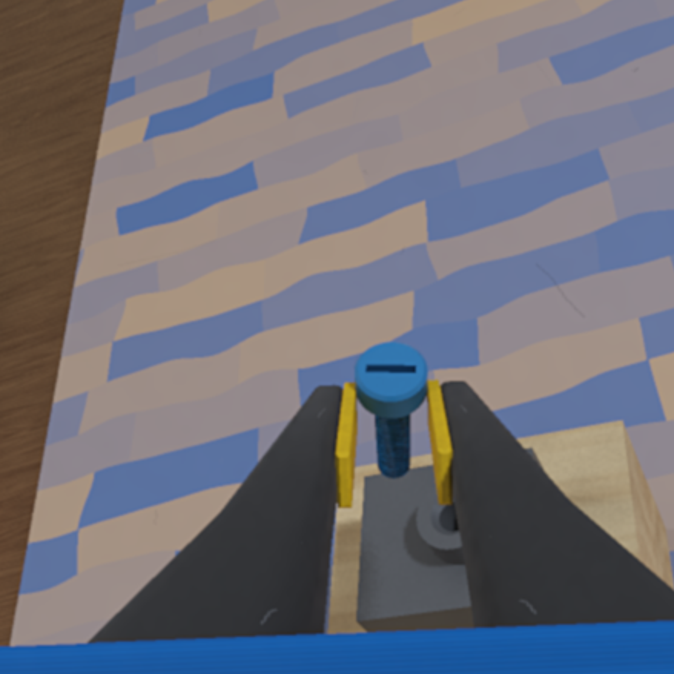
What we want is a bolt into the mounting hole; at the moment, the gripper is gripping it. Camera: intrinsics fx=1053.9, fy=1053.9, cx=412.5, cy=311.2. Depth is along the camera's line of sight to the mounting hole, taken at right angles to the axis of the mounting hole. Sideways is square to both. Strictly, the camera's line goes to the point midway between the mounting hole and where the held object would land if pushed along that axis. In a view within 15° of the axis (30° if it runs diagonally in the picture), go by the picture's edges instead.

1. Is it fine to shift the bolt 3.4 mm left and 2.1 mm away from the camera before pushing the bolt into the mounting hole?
Not yet. That move goes the wrong way. Tilt the bolt's tail end 17.3 deg left and 11.1 deg away from the camera, pivoting on its tip. Move the bolt 3.4 mm right and 2.1 mm away from the camera. Then slide it straight in.
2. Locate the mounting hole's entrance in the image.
(452, 513)
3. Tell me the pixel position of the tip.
(394, 464)
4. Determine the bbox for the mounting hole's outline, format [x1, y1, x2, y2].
[436, 498, 468, 528]
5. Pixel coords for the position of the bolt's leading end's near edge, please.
(402, 477)
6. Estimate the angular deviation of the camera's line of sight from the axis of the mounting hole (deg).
33.1 deg
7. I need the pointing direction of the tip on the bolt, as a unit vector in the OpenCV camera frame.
[0.00, 0.63, 0.78]
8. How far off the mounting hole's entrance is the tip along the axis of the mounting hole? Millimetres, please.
26.6 mm
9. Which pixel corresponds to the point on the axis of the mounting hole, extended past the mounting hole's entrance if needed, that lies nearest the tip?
(403, 445)
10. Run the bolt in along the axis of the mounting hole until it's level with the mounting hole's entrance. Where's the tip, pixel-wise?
(444, 531)
